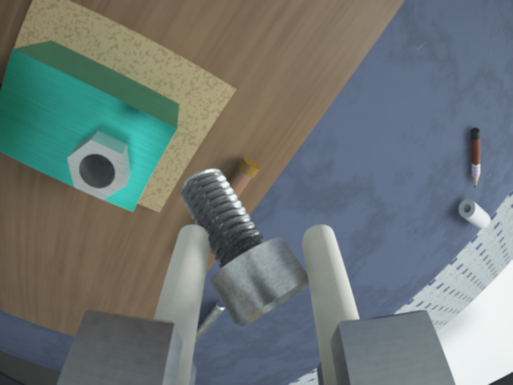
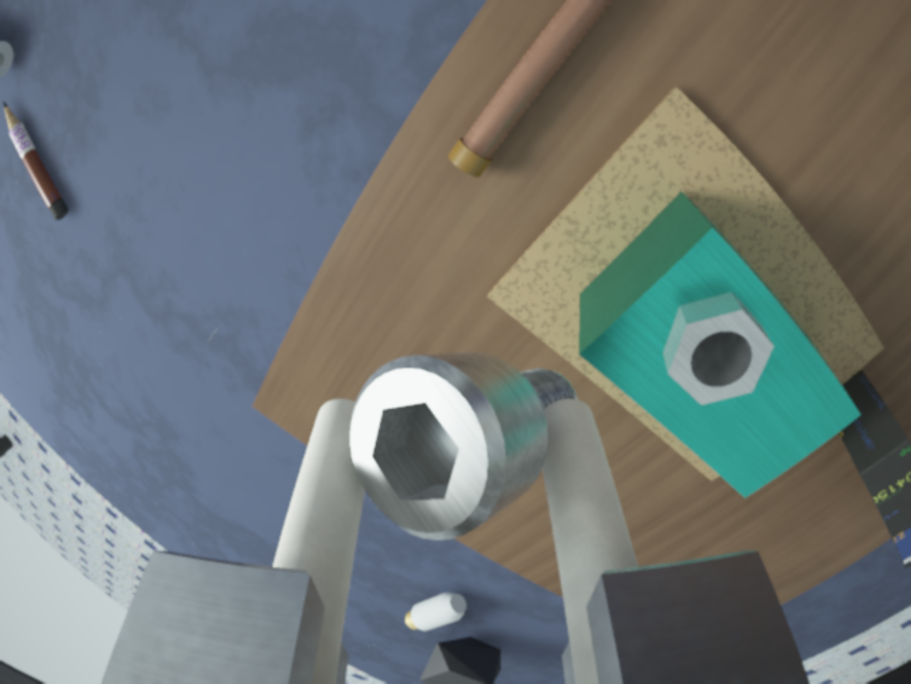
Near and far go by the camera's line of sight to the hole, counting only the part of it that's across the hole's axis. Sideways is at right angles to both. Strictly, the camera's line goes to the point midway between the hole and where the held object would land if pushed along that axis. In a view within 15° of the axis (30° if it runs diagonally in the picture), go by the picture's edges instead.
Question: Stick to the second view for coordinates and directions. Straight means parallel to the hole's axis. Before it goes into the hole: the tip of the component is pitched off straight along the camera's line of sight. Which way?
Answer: Away from the lens
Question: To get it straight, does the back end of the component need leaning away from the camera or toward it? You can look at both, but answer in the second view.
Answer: Away from the camera
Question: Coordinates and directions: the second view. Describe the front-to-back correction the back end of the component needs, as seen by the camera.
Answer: Leaning away from the camera
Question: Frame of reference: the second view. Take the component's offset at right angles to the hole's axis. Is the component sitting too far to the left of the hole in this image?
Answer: Yes
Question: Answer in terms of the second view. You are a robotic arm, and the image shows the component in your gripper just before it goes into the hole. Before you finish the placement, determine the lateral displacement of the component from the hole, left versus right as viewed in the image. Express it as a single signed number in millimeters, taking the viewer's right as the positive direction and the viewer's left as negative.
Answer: -42.0 mm
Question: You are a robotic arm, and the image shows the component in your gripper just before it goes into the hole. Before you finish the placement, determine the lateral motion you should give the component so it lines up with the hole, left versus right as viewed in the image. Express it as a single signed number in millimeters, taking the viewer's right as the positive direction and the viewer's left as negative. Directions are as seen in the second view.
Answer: +42.0 mm
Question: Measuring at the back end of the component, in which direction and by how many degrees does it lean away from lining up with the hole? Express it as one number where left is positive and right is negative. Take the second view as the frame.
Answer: +10°
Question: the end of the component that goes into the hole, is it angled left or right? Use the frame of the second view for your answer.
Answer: right
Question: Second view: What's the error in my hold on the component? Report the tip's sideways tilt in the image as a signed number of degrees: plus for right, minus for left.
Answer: 10°
